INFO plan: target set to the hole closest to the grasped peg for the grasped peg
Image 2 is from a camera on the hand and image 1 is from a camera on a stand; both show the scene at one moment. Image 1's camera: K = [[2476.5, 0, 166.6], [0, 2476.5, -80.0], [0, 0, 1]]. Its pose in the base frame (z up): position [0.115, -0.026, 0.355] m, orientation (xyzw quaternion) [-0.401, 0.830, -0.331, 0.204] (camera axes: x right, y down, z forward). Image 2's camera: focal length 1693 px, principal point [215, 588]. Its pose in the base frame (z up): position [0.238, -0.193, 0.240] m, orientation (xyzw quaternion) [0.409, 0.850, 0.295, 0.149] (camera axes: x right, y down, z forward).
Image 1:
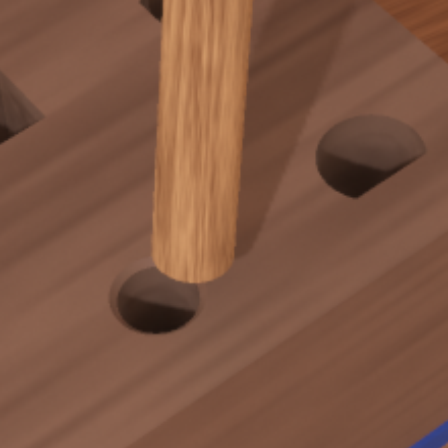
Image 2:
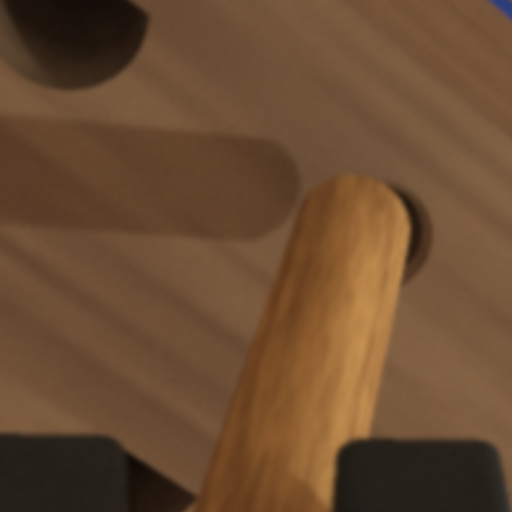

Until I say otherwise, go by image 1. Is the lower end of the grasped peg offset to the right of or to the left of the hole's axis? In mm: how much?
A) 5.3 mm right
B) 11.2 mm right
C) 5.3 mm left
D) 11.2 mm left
A
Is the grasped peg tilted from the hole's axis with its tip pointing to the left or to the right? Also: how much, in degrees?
7° left
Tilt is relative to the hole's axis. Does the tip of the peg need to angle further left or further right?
Further right
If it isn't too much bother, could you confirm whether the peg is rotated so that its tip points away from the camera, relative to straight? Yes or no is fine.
No
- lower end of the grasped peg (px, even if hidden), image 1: [192, 256]
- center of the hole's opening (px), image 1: [157, 294]
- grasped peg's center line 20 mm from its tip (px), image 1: [199, 145]
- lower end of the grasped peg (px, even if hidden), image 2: [352, 227]
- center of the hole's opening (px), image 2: [367, 238]
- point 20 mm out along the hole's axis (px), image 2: [379, 337]
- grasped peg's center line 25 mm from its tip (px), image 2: [321, 338]
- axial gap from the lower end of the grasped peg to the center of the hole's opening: 7.1 mm
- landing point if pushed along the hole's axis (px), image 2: [349, 195]
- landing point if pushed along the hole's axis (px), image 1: [195, 288]
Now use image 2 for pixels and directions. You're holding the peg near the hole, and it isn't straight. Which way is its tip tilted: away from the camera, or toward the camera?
away
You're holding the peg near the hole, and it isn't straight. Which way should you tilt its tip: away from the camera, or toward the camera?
toward
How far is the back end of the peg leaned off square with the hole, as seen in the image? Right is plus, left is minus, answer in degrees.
-8°
